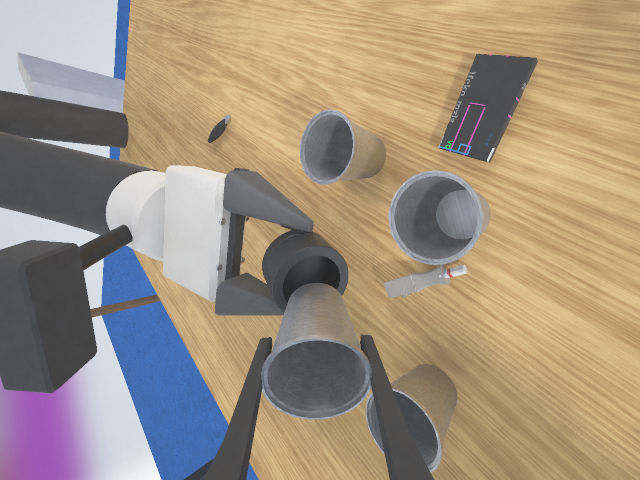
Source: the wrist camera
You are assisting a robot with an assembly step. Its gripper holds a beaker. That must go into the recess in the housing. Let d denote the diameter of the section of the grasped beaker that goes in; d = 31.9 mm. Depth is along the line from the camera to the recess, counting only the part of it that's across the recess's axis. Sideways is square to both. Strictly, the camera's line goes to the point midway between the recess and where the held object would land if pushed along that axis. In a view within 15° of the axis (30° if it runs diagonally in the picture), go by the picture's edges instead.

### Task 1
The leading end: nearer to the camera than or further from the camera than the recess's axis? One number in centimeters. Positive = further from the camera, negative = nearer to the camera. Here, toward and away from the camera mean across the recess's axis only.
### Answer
+0.70
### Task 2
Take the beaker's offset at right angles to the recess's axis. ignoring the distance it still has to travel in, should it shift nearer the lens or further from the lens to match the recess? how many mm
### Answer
nearer the lens, 7.0 mm
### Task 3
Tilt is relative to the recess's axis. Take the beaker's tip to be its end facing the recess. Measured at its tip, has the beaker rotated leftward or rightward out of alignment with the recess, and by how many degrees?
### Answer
Rightward, 19°
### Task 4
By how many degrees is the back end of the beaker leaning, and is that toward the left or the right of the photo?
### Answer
19°, toward the left.
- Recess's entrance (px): (312, 283)
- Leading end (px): (316, 306)
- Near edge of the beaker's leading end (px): (302, 285)
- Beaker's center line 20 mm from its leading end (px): (316, 332)
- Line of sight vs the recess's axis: 36 deg
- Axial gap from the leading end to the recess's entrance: 1.03 cm
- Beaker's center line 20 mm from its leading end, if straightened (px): (330, 329)
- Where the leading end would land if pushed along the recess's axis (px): (309, 297)
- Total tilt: 21 deg
